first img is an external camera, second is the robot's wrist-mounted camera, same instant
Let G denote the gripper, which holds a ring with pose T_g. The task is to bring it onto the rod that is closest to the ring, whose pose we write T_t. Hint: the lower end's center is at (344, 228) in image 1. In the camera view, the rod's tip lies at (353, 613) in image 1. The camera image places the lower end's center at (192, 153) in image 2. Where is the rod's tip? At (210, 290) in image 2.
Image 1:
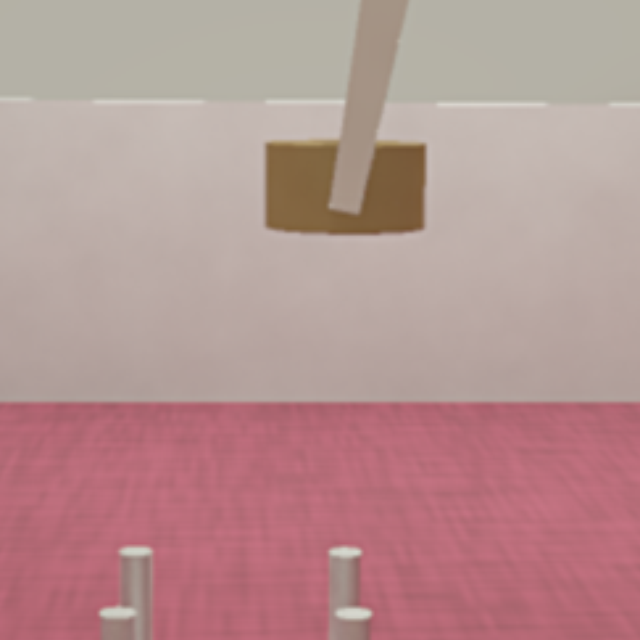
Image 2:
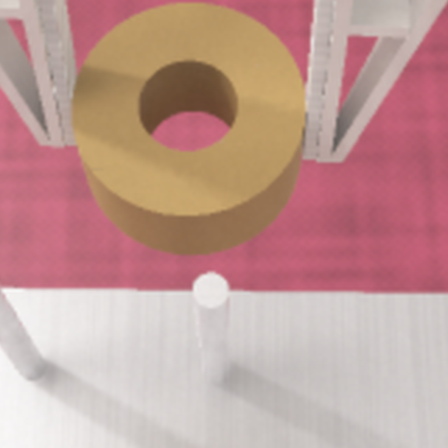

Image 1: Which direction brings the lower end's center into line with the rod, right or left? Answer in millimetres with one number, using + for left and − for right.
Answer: -2.5
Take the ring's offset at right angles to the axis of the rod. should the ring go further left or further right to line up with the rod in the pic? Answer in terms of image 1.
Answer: further right
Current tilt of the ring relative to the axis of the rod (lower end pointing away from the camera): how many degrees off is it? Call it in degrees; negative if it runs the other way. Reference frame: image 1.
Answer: 0
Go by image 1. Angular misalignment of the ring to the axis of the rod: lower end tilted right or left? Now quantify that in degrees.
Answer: 0°
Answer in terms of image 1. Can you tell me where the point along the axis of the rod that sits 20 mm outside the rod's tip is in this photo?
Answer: (354, 510)
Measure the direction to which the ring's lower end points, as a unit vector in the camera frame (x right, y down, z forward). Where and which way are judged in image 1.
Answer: [-0.01, 0.99, 0.17]
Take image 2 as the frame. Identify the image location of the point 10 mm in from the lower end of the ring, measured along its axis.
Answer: (189, 123)
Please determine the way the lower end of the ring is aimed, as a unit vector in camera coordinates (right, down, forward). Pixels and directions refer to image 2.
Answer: [0.06, 0.40, 0.91]
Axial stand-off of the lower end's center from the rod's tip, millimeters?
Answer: 73.0 mm
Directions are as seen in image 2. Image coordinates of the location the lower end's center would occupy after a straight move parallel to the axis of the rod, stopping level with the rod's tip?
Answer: (205, 302)
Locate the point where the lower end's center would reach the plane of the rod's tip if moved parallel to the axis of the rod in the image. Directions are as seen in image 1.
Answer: (340, 612)
